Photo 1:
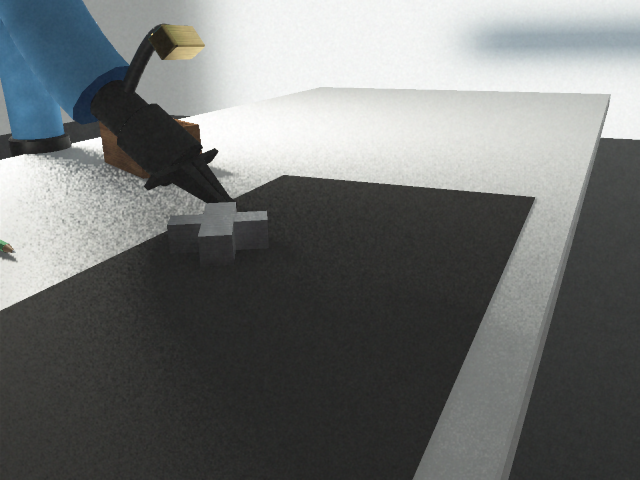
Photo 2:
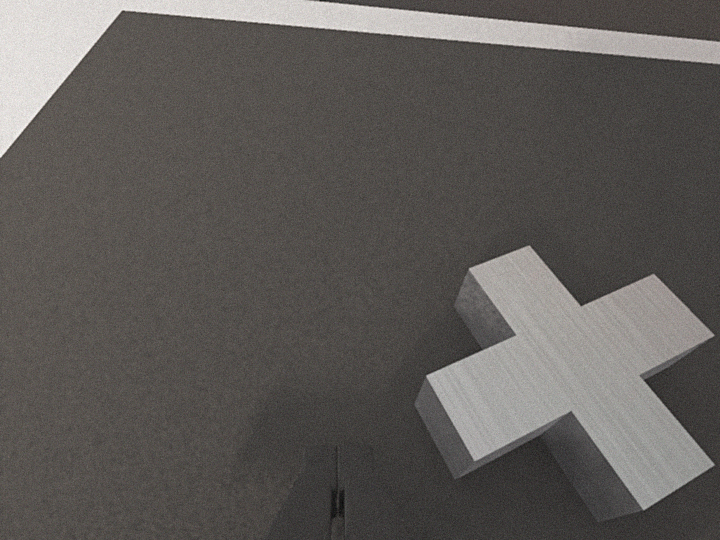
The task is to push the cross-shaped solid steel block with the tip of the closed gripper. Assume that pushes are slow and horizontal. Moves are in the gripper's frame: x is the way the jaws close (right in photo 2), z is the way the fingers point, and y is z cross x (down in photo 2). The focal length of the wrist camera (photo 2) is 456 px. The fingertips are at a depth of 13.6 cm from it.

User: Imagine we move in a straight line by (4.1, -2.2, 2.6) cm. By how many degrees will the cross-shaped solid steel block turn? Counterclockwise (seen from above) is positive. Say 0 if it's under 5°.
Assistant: -16
